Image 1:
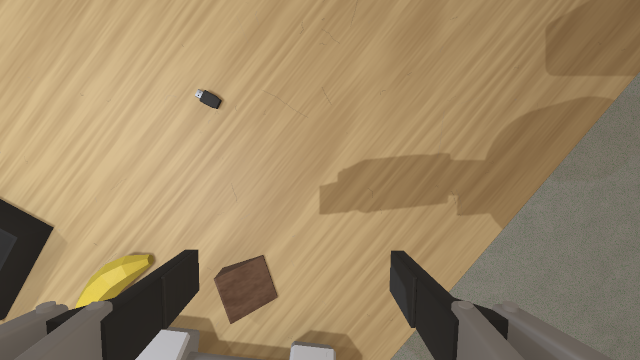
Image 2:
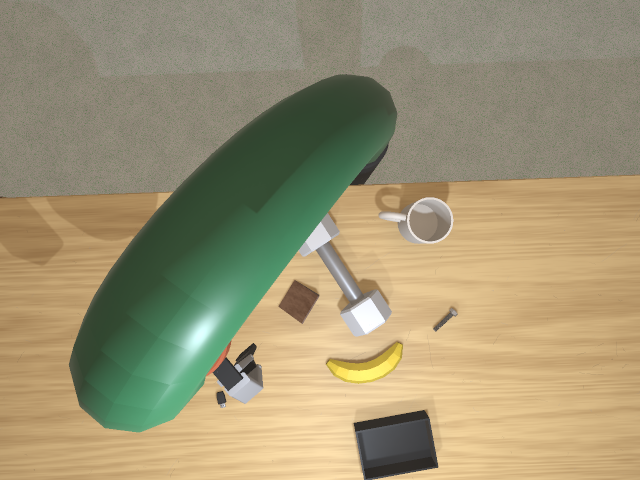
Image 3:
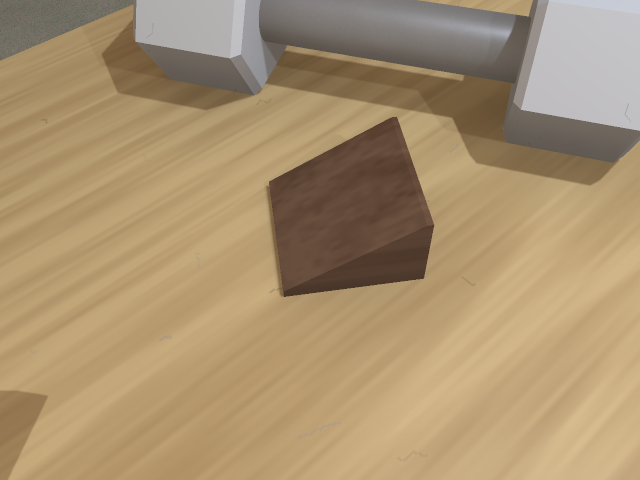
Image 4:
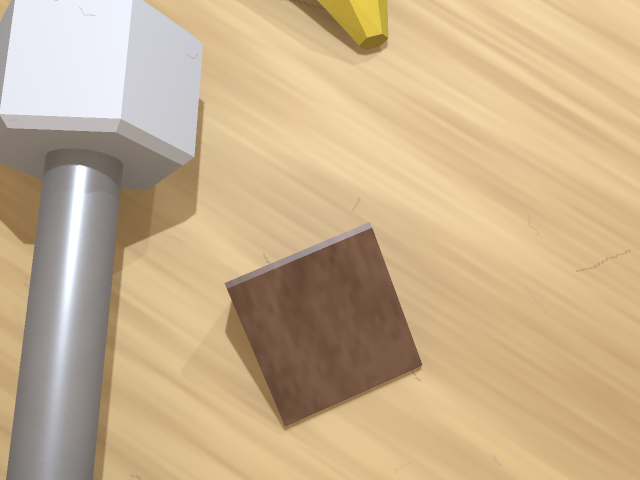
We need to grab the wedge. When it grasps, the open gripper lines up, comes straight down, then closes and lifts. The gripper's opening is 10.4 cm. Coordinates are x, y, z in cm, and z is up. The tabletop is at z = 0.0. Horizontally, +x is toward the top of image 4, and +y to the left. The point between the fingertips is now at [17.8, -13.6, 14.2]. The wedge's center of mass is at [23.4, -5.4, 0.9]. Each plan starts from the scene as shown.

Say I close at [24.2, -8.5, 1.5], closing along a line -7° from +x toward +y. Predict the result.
It slips out of the fingers as they lift.

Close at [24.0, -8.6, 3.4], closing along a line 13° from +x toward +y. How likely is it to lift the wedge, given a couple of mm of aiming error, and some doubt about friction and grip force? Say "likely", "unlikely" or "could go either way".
unlikely

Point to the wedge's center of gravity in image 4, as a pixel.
[318, 310]
